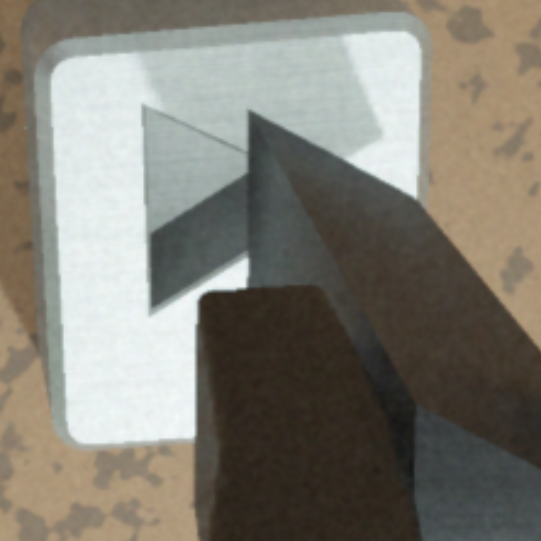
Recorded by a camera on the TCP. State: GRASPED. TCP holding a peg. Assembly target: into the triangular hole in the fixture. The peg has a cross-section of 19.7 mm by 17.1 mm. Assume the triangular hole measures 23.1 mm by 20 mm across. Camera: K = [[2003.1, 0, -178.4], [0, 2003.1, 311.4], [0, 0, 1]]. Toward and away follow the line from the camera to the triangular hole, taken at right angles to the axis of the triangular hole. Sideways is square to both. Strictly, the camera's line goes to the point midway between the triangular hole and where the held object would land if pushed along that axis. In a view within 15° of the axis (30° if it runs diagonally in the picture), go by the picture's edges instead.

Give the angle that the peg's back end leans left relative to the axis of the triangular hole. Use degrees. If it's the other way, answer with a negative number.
0

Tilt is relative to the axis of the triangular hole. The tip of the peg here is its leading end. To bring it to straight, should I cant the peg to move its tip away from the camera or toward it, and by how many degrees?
Tip toward the camera, 8°

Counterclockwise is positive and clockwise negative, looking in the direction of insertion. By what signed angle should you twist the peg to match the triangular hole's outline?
+2°

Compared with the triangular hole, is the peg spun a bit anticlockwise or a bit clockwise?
clockwise

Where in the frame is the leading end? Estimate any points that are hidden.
(302, 199)

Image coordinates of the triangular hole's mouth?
(211, 207)

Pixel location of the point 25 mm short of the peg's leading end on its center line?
(337, 260)

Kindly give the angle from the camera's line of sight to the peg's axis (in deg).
15

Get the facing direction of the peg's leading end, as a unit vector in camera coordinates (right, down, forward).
[0.10, -0.28, 0.96]

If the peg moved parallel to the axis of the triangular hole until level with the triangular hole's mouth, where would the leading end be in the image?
(292, 182)

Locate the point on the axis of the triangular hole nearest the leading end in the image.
(220, 225)
